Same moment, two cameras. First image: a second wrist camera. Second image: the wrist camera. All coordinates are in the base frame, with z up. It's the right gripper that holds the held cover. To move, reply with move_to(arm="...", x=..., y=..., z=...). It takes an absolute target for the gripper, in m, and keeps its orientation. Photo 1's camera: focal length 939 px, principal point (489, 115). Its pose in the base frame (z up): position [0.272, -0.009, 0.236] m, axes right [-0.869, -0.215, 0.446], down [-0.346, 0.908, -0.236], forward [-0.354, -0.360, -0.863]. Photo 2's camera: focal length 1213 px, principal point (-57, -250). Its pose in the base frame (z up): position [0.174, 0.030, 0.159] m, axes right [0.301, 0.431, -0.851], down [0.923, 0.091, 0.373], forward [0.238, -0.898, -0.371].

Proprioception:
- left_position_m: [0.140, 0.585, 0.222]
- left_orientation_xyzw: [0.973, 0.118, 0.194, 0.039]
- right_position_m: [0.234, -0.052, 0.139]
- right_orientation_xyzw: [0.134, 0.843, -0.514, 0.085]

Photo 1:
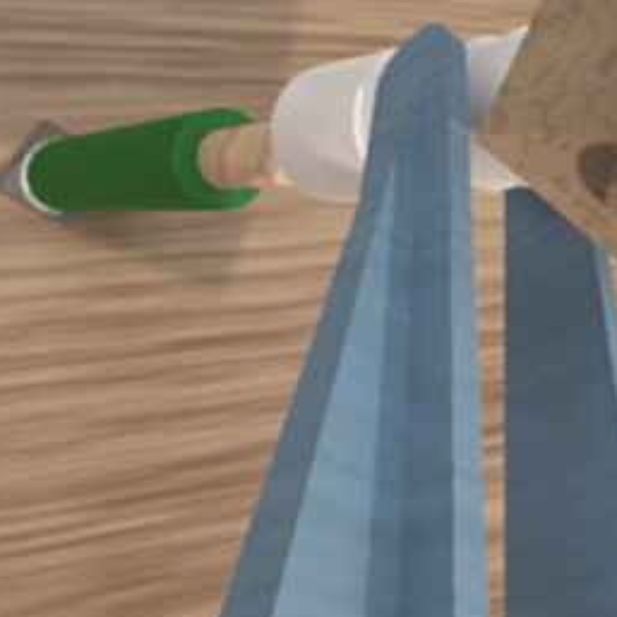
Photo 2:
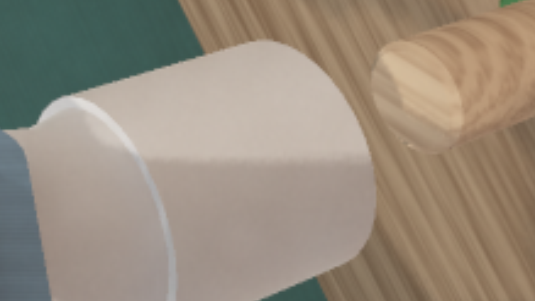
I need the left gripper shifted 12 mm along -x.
move_to(arm="left", x=0.128, y=0.585, z=0.222)

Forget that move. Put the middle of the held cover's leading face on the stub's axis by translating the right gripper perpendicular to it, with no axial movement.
move_to(arm="right", x=0.232, y=-0.051, z=0.138)
